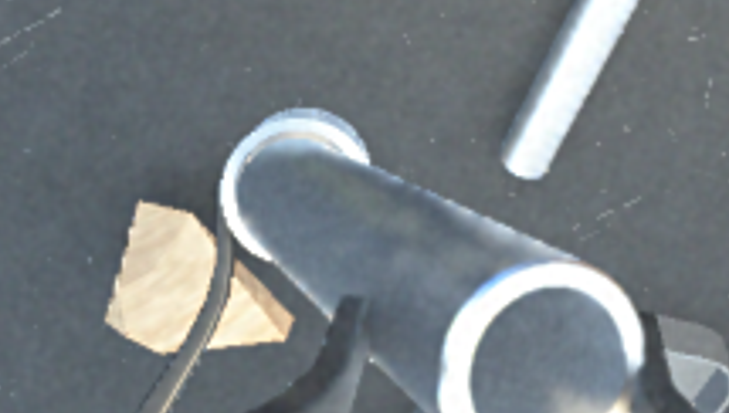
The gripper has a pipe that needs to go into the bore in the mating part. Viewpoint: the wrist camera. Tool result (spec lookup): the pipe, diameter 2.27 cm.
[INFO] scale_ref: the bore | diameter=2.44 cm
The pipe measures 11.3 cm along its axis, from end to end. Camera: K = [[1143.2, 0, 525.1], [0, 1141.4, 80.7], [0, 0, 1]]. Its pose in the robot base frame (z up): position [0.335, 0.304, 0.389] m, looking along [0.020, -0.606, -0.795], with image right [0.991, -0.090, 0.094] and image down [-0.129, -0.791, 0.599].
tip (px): (295, 197)
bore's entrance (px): (297, 191)
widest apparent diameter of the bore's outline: 127 px
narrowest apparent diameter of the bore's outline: 122 px
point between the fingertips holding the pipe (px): (497, 324)
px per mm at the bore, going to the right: 5.2
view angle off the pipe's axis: 16°
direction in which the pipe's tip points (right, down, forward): [-0.41, -0.06, 0.91]
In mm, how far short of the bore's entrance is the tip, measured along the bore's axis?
Unclear when looking along the axis: about 0 to 19 mm. A side view would settle it.
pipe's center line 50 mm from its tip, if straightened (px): (276, 246)
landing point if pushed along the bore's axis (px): (297, 192)
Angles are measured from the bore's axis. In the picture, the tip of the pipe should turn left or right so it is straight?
right
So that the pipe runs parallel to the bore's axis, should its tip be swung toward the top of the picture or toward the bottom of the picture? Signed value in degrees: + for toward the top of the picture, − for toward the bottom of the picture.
-1
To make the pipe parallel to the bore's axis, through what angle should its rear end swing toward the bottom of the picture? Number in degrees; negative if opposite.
-1
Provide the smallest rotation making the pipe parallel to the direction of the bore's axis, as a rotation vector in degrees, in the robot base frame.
[-3, -13, 9]
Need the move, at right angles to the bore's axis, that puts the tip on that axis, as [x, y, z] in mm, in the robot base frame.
[0.0, 0.2, -0.1]
